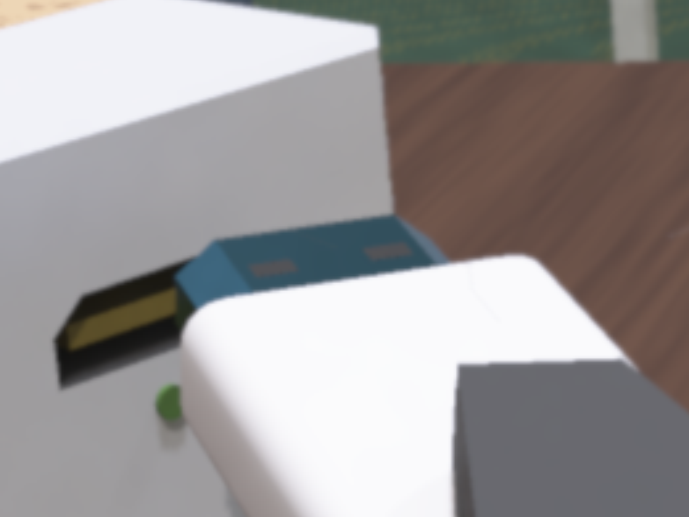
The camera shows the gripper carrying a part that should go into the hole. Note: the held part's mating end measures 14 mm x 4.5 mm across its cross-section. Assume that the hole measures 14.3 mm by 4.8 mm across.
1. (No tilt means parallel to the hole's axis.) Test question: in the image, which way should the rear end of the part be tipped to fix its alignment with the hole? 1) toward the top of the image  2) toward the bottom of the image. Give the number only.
1
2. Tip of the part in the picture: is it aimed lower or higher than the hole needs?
higher
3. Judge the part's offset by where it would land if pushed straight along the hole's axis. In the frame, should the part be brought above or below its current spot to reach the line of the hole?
Below
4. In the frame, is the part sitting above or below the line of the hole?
Above
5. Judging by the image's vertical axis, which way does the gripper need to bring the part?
Down
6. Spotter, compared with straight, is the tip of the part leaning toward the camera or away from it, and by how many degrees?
Away from the camera, 15°
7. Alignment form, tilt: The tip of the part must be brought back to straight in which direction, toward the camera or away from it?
The tip must be brought back 15° toward the camera.
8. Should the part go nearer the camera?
Yes
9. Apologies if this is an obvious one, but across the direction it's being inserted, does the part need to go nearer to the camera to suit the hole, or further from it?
nearer
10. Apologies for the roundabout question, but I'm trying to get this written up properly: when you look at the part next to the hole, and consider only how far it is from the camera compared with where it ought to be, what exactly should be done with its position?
Move it closer to the camera
